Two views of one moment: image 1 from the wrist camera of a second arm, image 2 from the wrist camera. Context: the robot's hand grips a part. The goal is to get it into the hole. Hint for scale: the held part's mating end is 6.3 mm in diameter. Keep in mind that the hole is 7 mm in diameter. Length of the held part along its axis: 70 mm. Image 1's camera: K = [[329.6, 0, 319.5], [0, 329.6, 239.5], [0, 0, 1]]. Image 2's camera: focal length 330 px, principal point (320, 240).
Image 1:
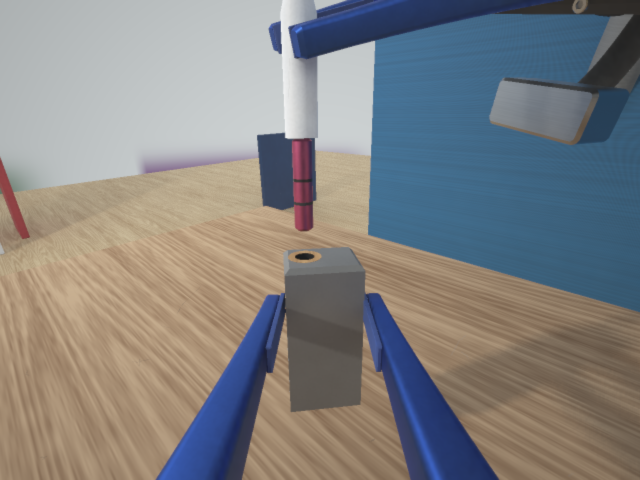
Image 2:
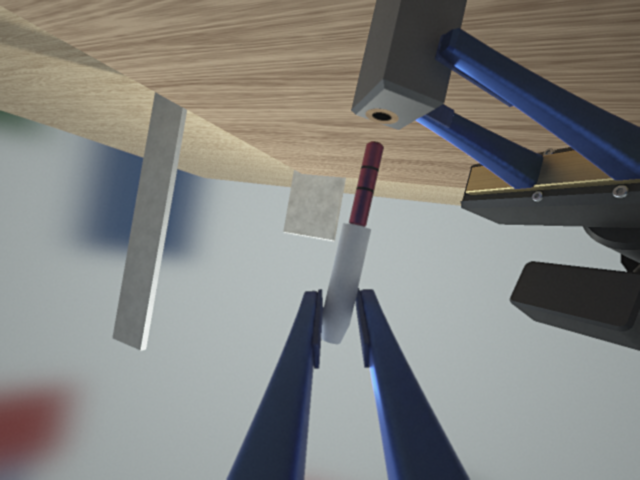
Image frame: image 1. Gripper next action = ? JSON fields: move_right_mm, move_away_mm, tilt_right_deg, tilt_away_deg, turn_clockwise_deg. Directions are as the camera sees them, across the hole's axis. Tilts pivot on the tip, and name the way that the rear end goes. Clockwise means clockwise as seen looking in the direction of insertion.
{"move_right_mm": 0.0, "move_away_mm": 0.0, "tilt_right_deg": 0, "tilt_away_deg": 0, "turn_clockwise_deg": 0}
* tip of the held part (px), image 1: (304, 229)
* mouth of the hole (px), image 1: (304, 256)
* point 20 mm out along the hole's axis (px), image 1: (303, 200)
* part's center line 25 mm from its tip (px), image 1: (302, 154)
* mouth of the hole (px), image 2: (381, 116)
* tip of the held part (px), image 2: (375, 143)
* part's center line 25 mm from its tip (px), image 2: (360, 212)
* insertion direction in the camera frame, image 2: [0.22, -0.97, 0.03]
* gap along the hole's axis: 9.8 mm
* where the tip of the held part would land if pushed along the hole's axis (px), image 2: (381, 116)
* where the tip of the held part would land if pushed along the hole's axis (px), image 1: (304, 256)
